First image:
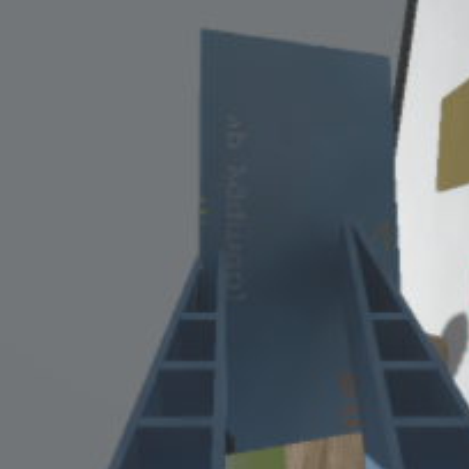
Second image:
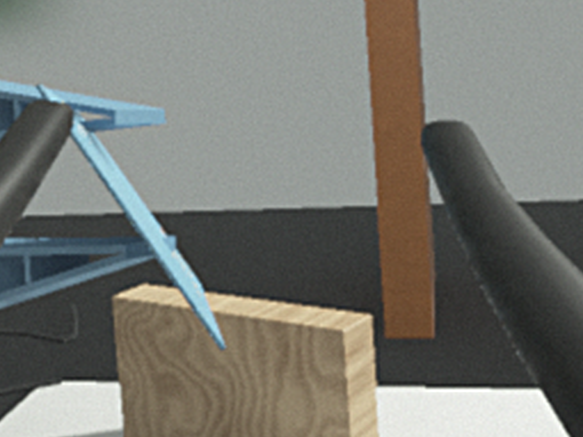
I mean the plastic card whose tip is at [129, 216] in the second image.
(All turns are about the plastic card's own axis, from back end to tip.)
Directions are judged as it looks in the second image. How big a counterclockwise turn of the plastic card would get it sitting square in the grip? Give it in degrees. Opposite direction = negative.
-31
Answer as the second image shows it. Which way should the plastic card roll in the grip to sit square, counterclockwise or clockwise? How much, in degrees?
Clockwise, 31°
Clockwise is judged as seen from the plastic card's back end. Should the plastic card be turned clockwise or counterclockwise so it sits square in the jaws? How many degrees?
Counterclockwise, 31°
